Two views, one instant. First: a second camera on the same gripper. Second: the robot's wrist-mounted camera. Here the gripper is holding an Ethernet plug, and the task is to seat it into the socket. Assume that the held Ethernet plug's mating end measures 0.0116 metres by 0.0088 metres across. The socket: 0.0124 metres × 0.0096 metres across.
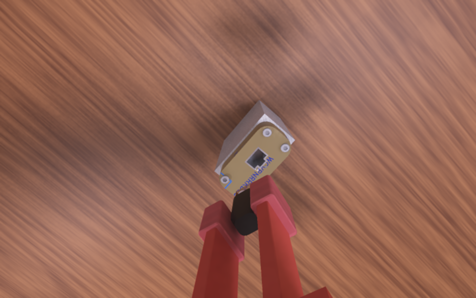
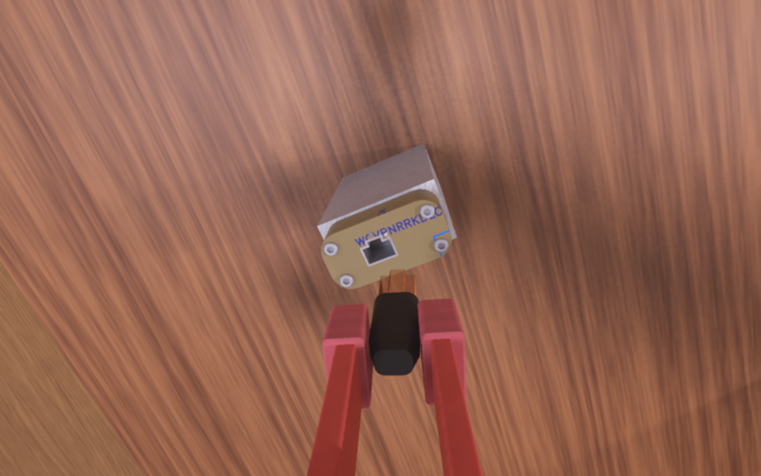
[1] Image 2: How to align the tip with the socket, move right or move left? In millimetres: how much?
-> Left, 8 mm
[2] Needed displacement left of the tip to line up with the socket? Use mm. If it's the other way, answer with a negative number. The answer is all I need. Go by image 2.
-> 8
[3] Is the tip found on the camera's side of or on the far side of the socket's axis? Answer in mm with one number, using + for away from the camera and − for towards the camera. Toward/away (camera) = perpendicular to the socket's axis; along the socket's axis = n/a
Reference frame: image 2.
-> -4
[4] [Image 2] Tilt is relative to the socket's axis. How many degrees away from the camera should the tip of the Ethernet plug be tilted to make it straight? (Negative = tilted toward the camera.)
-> 4°
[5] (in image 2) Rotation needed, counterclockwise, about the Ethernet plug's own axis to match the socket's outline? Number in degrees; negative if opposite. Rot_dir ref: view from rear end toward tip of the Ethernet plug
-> 18
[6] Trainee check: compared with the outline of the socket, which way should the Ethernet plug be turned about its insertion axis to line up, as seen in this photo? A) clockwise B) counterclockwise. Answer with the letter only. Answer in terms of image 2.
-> B
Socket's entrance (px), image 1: (256, 158)
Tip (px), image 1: (247, 190)
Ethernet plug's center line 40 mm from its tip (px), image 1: (247, 222)
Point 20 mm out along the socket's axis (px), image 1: (257, 168)
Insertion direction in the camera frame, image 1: [0.04, -0.27, 0.96]
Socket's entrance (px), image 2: (379, 251)
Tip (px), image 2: (398, 283)
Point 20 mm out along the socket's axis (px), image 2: (376, 271)
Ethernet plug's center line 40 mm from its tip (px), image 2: (393, 359)
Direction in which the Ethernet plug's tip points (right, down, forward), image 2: [0.08, -0.42, 0.90]
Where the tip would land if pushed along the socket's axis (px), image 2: (399, 243)
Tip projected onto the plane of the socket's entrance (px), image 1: (247, 168)
